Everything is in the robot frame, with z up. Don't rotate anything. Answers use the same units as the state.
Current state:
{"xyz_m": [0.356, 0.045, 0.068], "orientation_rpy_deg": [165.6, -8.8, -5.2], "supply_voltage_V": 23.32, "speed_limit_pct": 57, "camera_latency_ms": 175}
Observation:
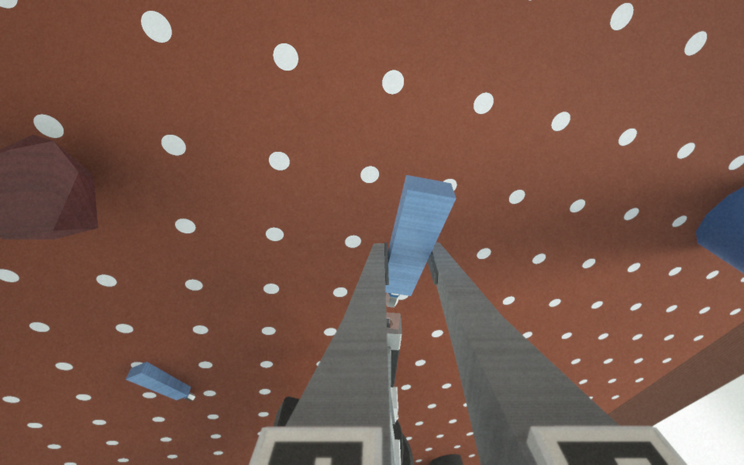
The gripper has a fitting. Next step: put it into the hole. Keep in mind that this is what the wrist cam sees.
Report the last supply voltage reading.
23.32 V
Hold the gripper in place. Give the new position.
[0.356, 0.045, 0.068]
